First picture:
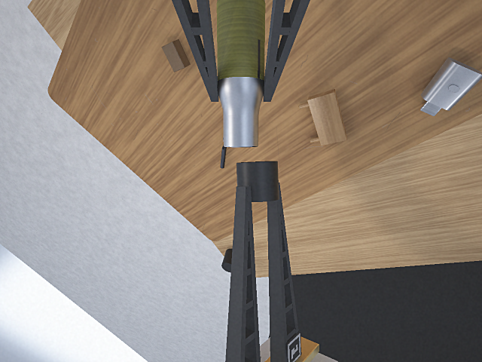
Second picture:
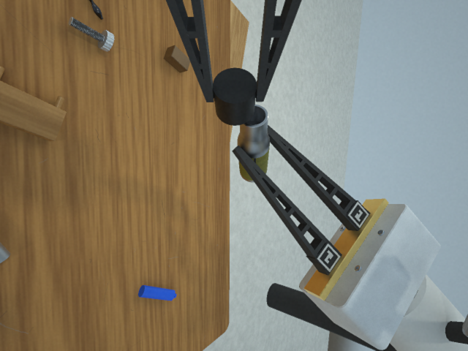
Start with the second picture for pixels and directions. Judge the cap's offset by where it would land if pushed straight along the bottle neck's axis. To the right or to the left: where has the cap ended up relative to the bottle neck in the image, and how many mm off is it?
To the left, 12 mm
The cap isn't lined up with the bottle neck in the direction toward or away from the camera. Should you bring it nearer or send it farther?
Farther
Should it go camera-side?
No.
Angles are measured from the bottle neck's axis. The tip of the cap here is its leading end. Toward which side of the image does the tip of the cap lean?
Left
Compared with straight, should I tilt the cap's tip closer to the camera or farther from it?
Closer to the camera.
